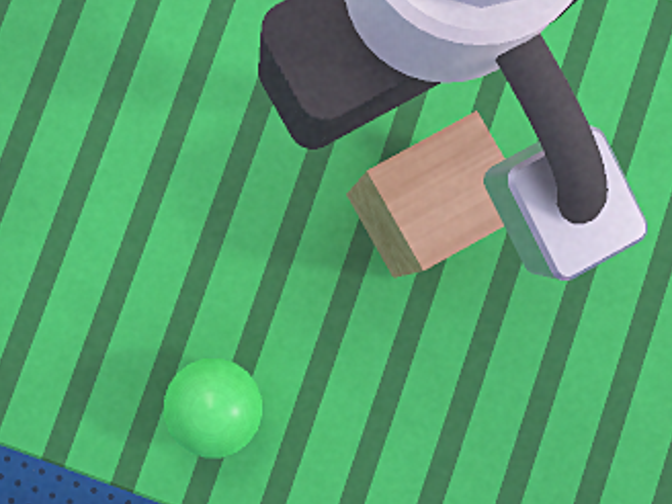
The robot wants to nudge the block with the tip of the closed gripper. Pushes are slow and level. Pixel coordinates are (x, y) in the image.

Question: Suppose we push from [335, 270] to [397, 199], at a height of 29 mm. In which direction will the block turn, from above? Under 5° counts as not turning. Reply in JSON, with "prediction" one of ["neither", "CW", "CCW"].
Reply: {"prediction": "CW"}
